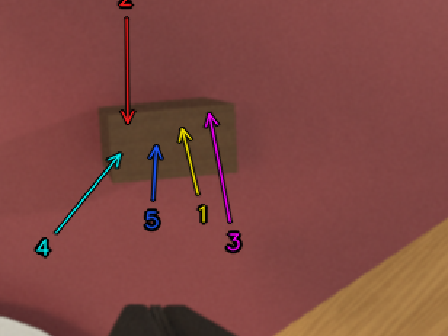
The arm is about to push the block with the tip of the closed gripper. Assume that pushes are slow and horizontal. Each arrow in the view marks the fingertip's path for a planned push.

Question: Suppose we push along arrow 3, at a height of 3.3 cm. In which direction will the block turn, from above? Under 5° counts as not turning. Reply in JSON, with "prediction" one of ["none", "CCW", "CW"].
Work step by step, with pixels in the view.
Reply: The push goes from [230, 221] to [209, 114].
In the view, it goes mostly up.
The center of mass is at [161, 137]. Projected to the push's height, it's at [166, 140].
The push's line passes right of the center of mass.
Pushing up, right of the center of mass, turns it counterclockwise.
Answer: {"prediction": "CCW"}
